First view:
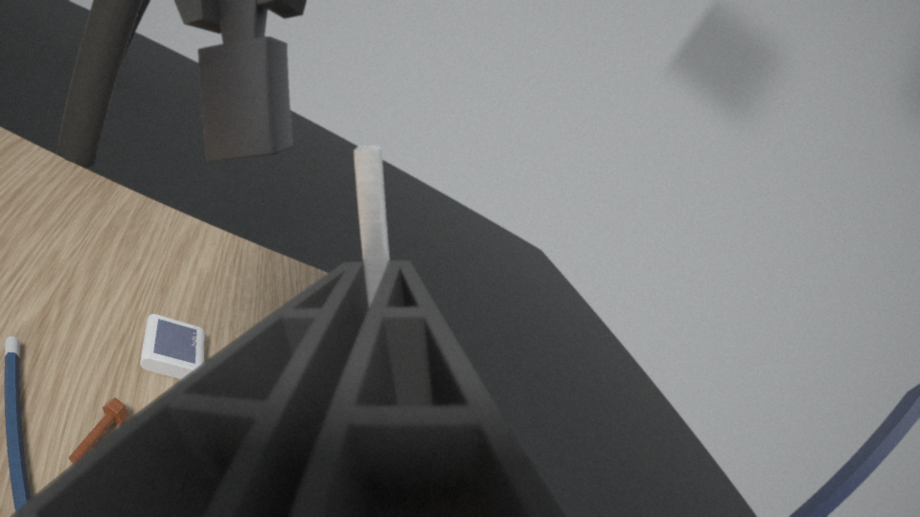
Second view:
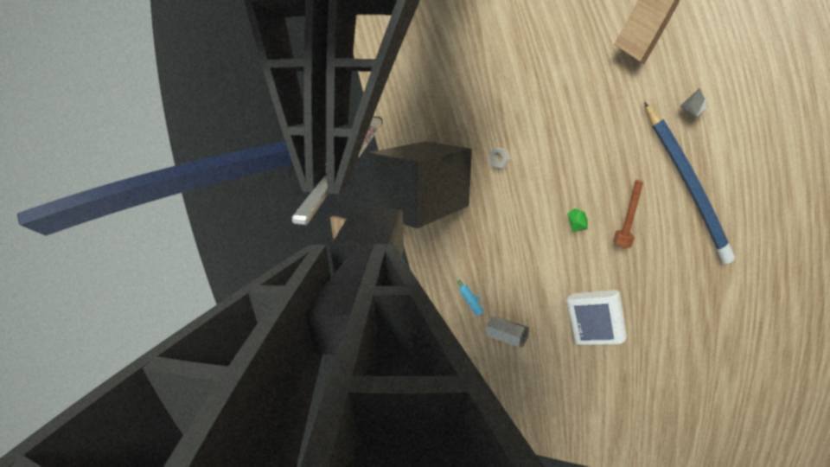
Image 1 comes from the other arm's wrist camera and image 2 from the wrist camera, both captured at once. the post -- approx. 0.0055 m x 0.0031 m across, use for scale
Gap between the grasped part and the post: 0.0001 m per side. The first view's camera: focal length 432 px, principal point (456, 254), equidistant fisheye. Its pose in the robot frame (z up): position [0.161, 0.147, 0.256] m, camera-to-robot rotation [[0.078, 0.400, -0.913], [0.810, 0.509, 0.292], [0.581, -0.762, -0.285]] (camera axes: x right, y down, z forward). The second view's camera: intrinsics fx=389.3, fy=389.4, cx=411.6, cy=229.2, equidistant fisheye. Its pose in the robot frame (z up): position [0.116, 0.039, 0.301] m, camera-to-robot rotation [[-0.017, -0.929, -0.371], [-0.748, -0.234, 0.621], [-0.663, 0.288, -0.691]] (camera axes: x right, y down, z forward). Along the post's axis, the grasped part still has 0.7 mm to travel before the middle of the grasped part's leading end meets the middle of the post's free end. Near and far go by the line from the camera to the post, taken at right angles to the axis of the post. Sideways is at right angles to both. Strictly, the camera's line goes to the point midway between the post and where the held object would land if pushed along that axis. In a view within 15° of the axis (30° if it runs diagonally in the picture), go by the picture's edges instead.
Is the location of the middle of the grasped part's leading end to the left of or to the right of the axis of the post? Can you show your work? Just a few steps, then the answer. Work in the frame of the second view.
Leading end at (377, 229), post at (299, 221)
Gap along the axis ≈ 0.7 mm
Pushed straight on, it lands at (378, 228)
Its miss has a component of 73.0 px to the right
Scale that way ≈ 3.07 px/mm
Offset = 73.0 / 3.07 = 23.8 mm
Answer: Right

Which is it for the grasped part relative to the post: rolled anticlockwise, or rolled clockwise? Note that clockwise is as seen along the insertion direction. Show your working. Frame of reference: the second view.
Across its leading end, its midline runs from (352, 229) to (403, 229)
Matched to the post, that would run from (352, 226) to (403, 232)
So it's rolled about 8° anticlockwise
Answer: Anticlockwise

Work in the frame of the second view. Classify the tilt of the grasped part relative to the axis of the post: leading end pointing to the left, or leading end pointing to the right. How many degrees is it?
2° right

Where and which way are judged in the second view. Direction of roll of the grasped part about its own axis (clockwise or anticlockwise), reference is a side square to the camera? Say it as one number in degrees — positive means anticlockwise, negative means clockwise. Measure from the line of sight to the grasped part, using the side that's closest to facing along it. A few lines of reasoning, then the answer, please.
Across its leading end, its midline runs from (352, 229) to (403, 229)
Square to the camera, that would run from (354, 219) to (401, 238)
So it's rolled about 24° anticlockwise
Answer: 24

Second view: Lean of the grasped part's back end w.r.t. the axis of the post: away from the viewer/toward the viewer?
Toward

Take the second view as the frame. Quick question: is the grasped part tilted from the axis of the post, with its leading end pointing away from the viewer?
Yes
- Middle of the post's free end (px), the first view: (367, 146)
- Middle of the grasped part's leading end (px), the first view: (251, 153)
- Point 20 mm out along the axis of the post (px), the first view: (362, 49)
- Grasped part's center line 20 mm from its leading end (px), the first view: (244, 63)
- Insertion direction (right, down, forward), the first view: [0.03, 0.95, 0.31]
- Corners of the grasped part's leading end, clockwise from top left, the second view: (350, 209), (402, 208), (404, 249), (355, 248)
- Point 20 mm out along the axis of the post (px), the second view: (277, 252)
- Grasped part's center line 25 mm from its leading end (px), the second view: (361, 269)
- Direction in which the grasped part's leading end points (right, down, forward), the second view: [0.09, -0.42, 0.90]
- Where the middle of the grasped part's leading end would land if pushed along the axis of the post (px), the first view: (251, 156)

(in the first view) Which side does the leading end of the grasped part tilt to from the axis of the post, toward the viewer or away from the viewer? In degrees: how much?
3° away

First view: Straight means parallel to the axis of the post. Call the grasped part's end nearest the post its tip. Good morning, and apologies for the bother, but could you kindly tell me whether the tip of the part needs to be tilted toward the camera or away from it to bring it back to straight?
Toward
